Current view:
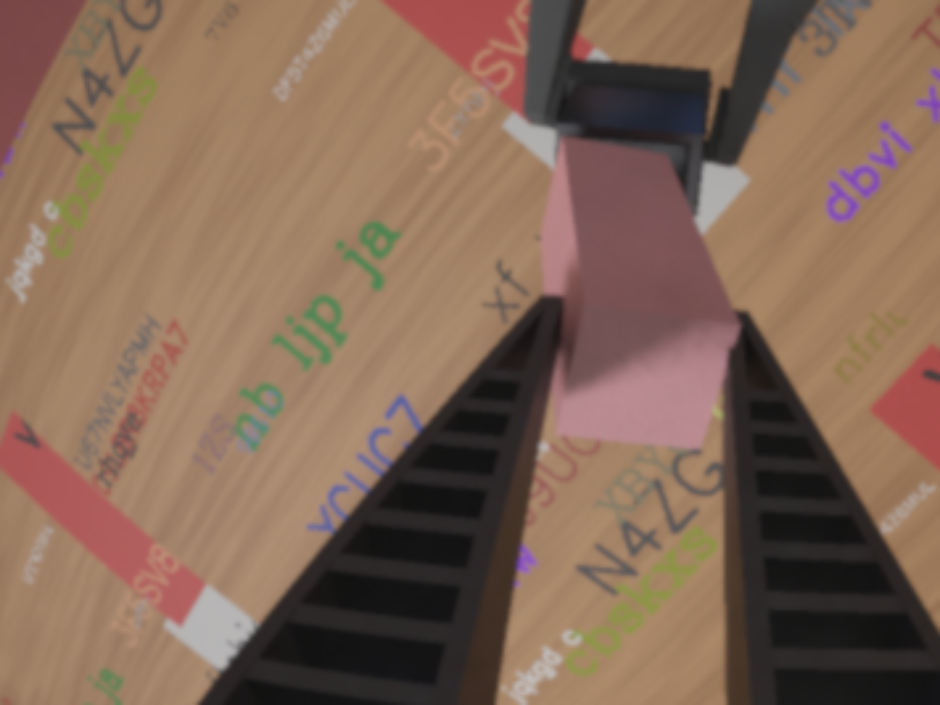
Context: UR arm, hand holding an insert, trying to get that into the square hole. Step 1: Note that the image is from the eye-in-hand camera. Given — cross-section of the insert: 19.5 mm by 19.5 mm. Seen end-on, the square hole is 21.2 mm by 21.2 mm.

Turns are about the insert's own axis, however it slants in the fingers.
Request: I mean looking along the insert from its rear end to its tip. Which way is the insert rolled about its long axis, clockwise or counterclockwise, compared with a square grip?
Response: clockwise
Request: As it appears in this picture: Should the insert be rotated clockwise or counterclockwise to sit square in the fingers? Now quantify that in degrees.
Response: 10 degrees counterclockwise
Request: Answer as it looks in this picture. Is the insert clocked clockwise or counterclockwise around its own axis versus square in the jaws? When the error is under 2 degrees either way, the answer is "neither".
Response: clockwise
